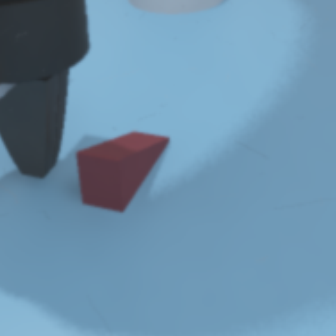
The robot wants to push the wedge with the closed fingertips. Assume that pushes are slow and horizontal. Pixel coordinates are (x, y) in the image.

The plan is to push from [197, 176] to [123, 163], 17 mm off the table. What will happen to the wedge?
It slides, and turns clockwise by about 15° (seen from above).
